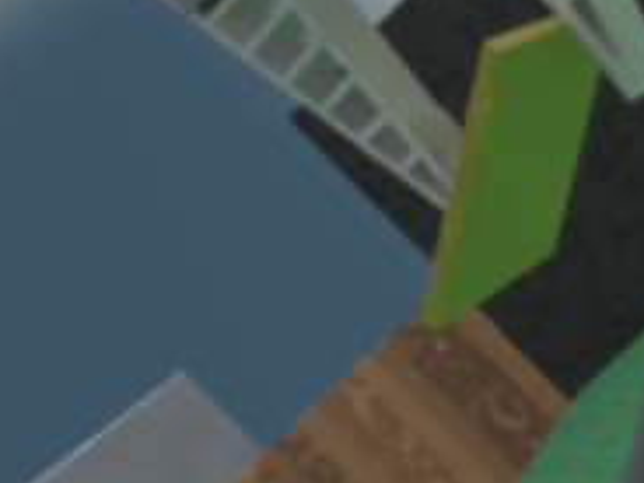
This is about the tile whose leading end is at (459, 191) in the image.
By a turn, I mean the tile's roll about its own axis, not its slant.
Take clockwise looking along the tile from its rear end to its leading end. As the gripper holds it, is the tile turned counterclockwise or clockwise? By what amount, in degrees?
28.8° clockwise
